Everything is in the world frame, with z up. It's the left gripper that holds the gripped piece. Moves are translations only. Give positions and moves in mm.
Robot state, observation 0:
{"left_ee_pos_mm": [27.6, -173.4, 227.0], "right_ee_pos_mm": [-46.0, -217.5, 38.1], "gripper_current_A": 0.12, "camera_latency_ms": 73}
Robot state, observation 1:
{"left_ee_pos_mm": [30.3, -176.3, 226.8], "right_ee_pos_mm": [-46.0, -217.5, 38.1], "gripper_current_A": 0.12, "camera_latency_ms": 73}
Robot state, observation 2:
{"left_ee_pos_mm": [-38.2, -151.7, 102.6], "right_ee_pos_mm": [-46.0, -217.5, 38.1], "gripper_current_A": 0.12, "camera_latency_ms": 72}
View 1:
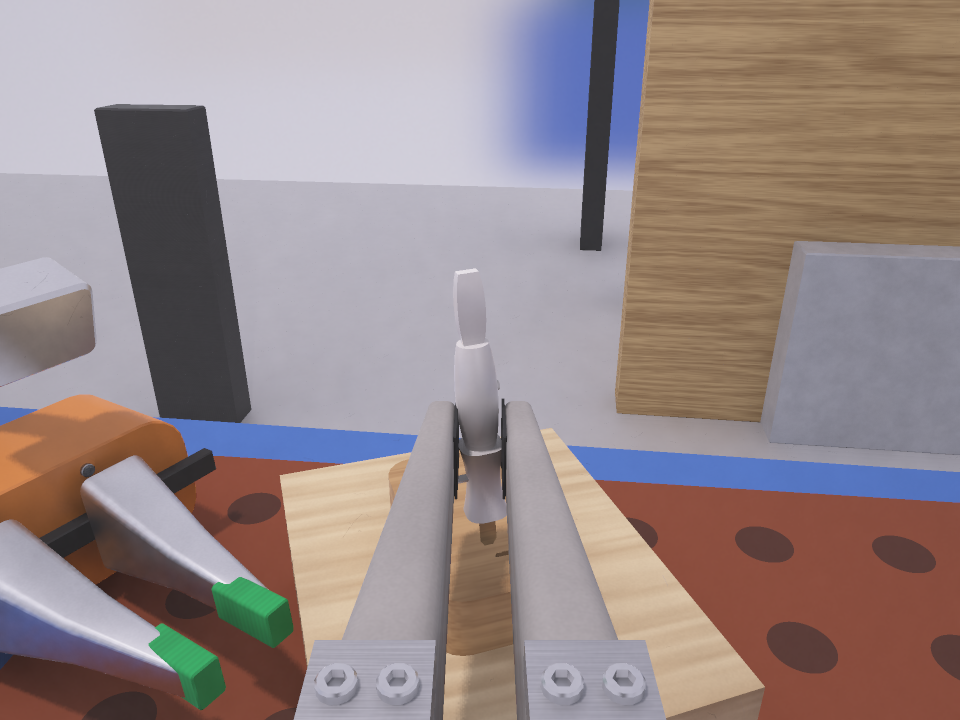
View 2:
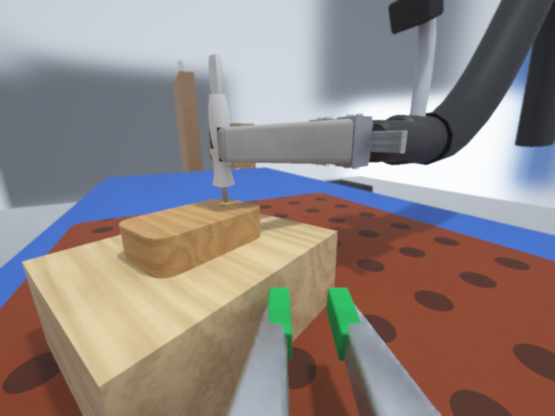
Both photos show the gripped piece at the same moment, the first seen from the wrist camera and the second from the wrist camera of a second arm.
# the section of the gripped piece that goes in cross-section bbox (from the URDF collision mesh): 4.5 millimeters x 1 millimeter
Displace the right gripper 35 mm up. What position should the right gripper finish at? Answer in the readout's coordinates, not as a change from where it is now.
[-46.0, -217.5, 73.1]
